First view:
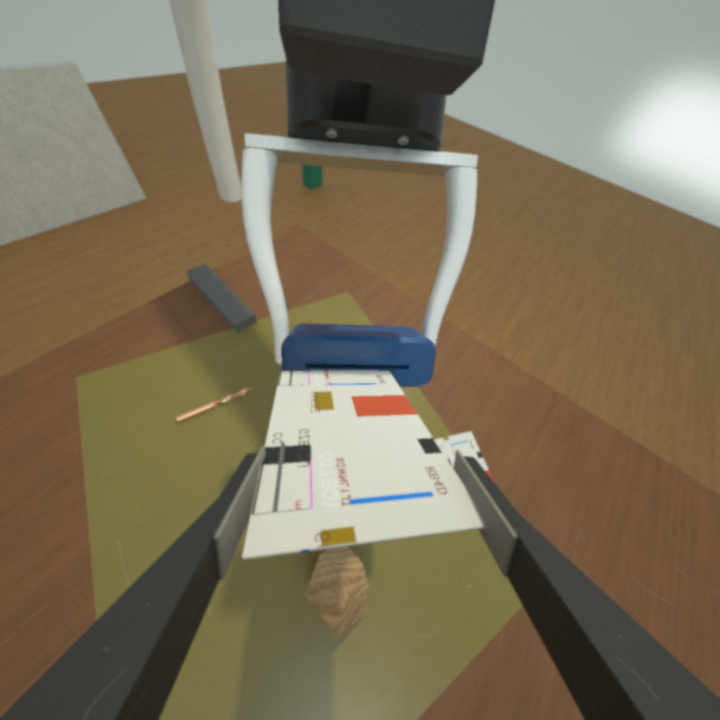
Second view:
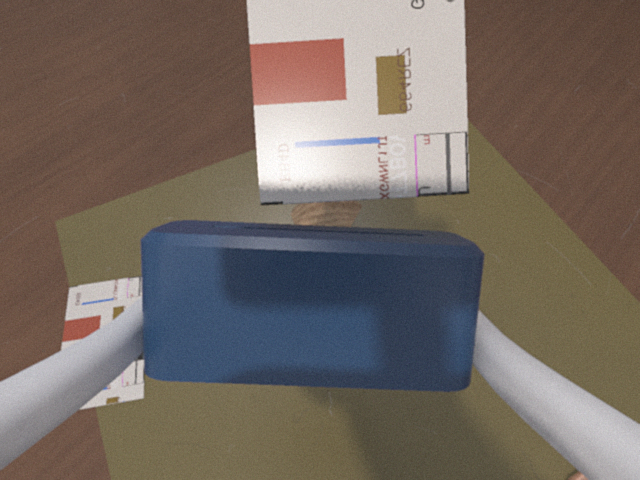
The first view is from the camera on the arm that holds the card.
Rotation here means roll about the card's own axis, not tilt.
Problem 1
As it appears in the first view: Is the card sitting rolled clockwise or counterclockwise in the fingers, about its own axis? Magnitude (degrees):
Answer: clockwise, 2°

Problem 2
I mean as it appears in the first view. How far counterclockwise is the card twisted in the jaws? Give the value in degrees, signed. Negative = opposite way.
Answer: -2

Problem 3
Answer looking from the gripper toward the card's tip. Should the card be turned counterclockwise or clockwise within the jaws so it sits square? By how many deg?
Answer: counterclockwise, 2°
